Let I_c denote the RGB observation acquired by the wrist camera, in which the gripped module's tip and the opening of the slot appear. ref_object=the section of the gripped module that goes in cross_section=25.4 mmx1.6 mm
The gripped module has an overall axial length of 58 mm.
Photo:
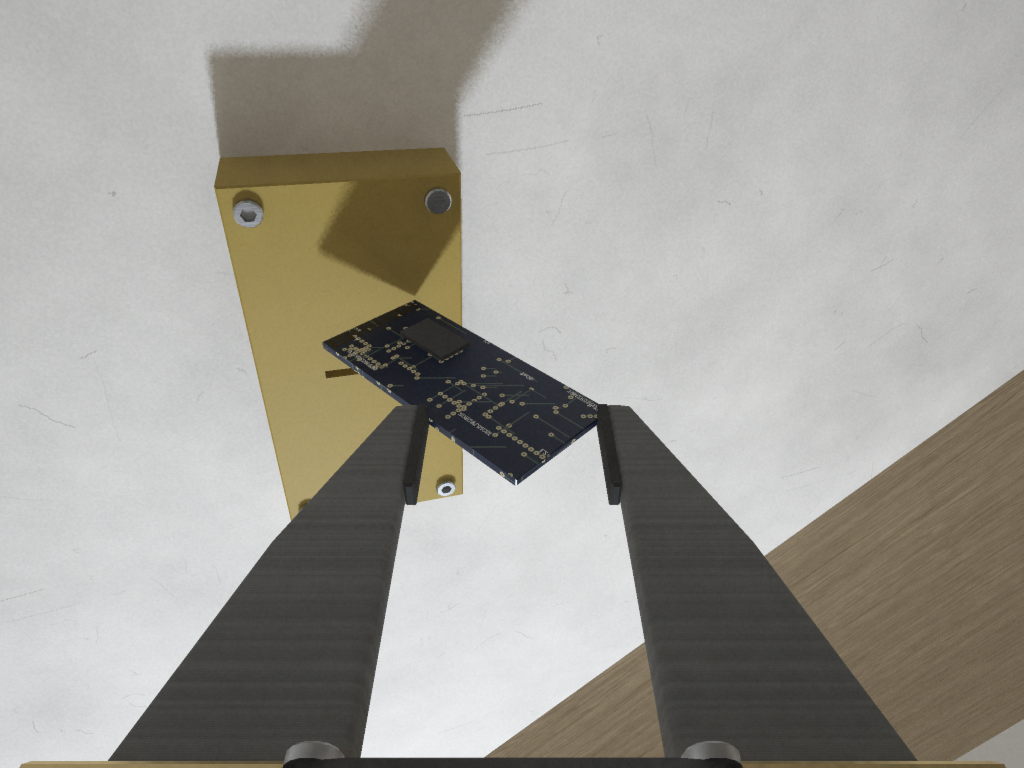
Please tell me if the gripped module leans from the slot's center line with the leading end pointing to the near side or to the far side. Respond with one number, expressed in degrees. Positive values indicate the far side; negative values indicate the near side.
-3
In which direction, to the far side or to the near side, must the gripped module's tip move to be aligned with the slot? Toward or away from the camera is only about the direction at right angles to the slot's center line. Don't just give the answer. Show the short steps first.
Leading end at [370, 322], slot at [378, 368]
Gap along the axis ≈ 7.6 mm
Pushed straight in, it lands at [366, 306]
Its miss has a component of 62.9 px to the near side
Scale that way ≈ 3.48 px/mm
Offset = 62.9 / 3.48 = 18.1 mm
Answer: Far side
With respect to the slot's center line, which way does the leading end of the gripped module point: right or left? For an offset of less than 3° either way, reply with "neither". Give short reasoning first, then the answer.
Leading end at [370, 322]
50 mm back along its center line: [532, 424]
If it were straight, that would be at [404, 472]
The difference has a component of 138.8 px right
At about 5.66 px/mm, that's 138.8 / 5.66 = 24.5 mm
Its back end leans asin(24.5 / 50) = 29° that way, so its leading end points left
Answer: Left
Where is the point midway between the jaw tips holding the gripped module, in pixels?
[512, 413]
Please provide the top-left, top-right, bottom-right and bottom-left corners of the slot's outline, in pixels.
[324, 371], [429, 358], [429, 364], [326, 378]
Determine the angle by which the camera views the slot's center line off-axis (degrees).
35°
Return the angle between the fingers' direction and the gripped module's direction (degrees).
46°
